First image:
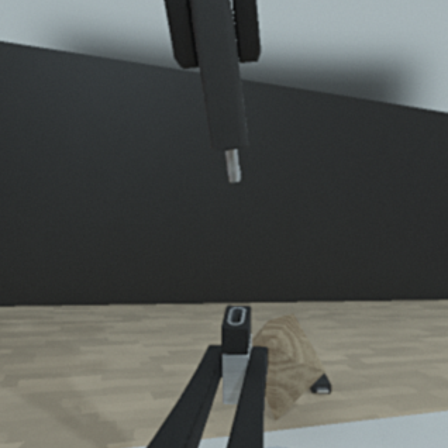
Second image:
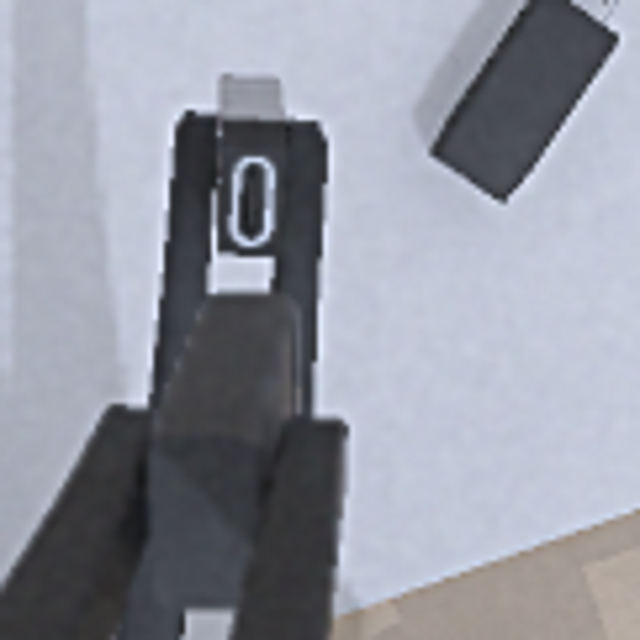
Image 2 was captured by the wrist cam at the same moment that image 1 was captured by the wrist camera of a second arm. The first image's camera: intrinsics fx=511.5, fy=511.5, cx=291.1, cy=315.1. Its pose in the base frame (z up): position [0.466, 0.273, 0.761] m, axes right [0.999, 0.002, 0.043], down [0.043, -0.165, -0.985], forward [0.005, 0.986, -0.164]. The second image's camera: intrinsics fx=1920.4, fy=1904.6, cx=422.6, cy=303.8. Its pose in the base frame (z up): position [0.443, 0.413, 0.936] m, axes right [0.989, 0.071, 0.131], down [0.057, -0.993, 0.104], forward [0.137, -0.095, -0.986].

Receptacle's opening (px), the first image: (236, 315)
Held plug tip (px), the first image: (235, 179)
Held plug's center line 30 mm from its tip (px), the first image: (215, 30)
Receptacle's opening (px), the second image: (252, 201)
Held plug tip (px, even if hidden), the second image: (260, 344)
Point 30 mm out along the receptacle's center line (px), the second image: (259, 321)
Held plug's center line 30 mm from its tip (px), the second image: (217, 482)
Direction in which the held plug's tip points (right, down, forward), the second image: [0.02, -0.31, 0.95]
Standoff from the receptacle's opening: 35 mm
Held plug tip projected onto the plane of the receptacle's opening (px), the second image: (252, 201)
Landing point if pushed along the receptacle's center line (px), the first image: (236, 315)
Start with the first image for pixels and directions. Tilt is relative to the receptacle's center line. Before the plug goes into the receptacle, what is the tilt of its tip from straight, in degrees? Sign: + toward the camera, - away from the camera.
+5.8°
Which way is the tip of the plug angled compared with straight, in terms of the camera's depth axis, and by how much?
Toward the camera, 5.8°
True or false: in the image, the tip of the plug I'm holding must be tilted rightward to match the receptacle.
False
